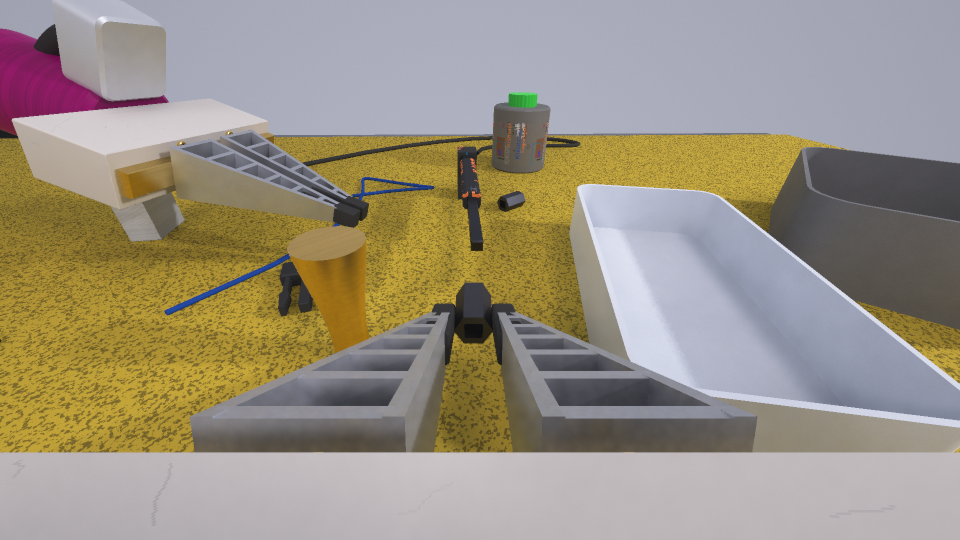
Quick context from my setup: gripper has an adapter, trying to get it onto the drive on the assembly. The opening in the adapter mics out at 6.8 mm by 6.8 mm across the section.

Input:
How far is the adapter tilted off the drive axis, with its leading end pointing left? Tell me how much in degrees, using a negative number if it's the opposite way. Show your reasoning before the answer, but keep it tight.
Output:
Leading end at (473, 294)
20 mm back along its center line: (473, 326)
If it were straight, that would be at (476, 326)
The difference has a component of 2.6 px left
At about 2.7 px/mm, that's 2.6 / 2.7 = 1.0 mm
Its tail end leans asin(1.0 / 20) = 3° that way, so its leading end points right
Final answer: -3
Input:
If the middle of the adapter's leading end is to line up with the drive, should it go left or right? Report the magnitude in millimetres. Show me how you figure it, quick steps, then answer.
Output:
Leading end at (473, 294), drive at (477, 246)
Gap along the axis ≈ 40.9 mm
Pushed straight on, it lands at (469, 247)
Its miss has a component of 7.5 px left
Scale that way ≈ 1.93 px/mm
Offset = 7.5 / 1.93 = 3.9 mm
Final answer: 3.9 mm right
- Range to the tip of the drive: 18.0 cm
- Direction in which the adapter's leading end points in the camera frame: [0.00, -0.55, 0.84]
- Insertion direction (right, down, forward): [-0.05, -0.54, 0.84]
